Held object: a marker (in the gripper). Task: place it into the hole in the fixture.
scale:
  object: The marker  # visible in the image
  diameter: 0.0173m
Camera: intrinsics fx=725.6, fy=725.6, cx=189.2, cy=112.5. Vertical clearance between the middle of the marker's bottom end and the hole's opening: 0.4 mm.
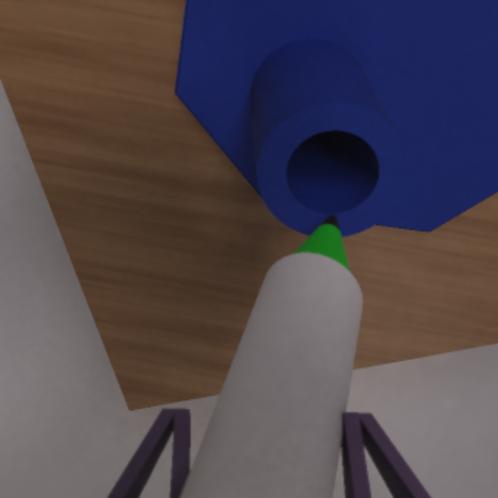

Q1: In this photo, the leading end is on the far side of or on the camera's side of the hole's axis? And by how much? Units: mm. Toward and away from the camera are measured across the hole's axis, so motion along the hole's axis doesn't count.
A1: Far side, 10.0 mm
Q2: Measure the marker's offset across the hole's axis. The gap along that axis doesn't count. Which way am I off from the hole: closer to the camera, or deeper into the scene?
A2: Deeper into the scene.
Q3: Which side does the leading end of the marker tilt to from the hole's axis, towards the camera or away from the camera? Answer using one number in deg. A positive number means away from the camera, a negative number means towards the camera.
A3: 5
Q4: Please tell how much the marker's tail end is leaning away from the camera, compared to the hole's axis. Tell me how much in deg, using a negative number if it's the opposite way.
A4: -5
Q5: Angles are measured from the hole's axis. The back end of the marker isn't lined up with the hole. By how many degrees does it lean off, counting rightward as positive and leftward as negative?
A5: -14°
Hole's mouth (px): (332, 173)
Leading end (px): (332, 218)
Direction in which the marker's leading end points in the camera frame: [0.30, -0.35, 0.89]
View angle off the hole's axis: 28°
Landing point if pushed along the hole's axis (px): (332, 217)
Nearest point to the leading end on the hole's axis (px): (332, 173)
